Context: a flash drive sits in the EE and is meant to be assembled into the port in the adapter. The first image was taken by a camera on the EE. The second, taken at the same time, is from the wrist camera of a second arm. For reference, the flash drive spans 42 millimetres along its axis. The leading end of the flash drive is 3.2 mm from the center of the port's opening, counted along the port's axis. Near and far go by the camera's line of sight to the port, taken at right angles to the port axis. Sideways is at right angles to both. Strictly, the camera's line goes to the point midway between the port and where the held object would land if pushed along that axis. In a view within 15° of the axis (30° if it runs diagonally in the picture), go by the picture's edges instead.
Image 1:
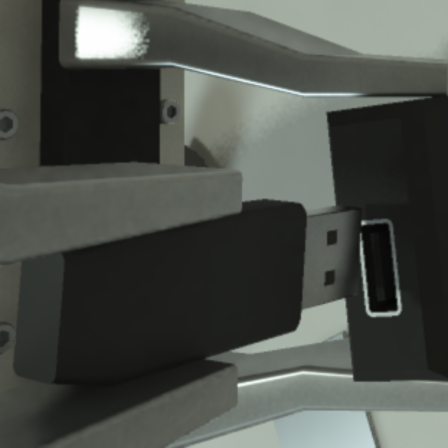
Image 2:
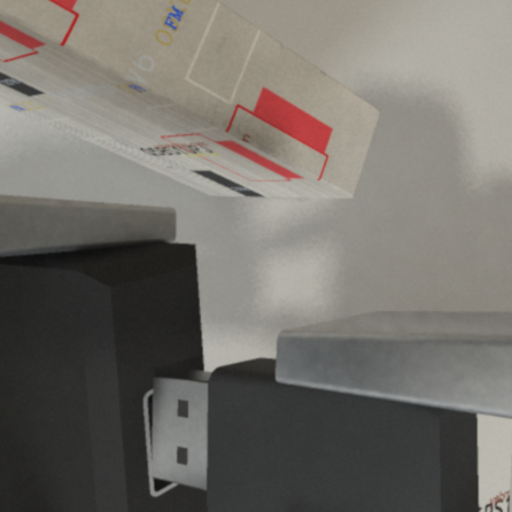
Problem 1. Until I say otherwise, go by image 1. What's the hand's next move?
Tilt the flash drive's tail end 4 degrees toward the bottom of the picture and 3 degrees toward the viewer, pivoting on its tip. Twist it 9 degrees anticlockwise, as seen from its tail end. Move the flash drive 4 mm toward the bottom of the picture and 2 mm toward the viewer. Then push it straight in.
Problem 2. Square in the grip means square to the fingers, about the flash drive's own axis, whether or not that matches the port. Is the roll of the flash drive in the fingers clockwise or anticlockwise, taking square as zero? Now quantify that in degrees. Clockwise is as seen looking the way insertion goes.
0 degrees
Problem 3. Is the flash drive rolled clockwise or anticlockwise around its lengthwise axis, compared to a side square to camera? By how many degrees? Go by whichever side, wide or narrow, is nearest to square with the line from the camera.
clockwise, 15 degrees
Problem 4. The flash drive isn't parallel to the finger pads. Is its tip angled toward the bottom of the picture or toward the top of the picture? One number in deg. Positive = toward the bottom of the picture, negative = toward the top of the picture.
+3
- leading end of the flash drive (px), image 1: [348, 249]
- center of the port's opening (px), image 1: [379, 267]
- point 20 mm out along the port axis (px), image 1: [274, 305]
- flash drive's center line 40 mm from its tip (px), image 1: [59, 310]
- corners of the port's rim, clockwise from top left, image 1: [360, 224], [389, 222], [398, 311], [369, 313]
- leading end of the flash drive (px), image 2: [167, 421]
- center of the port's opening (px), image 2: [167, 436]
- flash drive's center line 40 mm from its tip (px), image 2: [442, 469]
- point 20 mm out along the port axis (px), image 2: [290, 463]
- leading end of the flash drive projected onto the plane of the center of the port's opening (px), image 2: [149, 417]
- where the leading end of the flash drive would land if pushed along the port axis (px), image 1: [363, 244]
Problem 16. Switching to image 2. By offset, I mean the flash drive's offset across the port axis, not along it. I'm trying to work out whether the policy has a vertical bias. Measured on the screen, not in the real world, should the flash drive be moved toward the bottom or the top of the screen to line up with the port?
Bottom
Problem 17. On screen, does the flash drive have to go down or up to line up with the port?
Down
